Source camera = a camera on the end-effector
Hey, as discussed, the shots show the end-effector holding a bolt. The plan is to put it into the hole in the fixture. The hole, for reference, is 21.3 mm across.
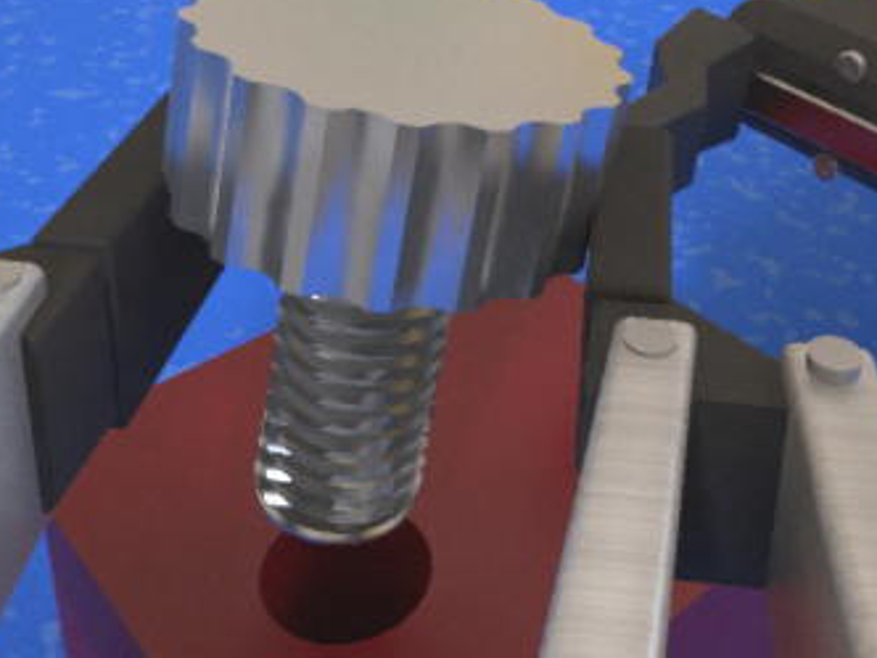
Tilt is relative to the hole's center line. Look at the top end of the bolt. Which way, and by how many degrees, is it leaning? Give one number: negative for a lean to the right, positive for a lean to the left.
-9.7°

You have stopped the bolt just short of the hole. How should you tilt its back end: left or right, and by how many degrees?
Left, 9.7°

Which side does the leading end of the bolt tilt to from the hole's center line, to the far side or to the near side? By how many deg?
4.3 degrees to the near side

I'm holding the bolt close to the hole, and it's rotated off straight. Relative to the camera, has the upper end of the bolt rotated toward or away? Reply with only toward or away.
away

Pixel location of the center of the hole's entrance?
[346, 569]

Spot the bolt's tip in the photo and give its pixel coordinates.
[335, 489]

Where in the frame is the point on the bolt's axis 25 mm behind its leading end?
[365, 308]

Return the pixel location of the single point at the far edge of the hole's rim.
[343, 503]

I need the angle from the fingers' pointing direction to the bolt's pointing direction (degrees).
94.5

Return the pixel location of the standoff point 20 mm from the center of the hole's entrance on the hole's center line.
[342, 444]

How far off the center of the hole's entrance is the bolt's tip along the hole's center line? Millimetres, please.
13.0 mm

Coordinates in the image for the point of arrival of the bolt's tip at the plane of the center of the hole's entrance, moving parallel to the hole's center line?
[338, 569]

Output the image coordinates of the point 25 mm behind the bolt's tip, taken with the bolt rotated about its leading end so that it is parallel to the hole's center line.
[328, 319]
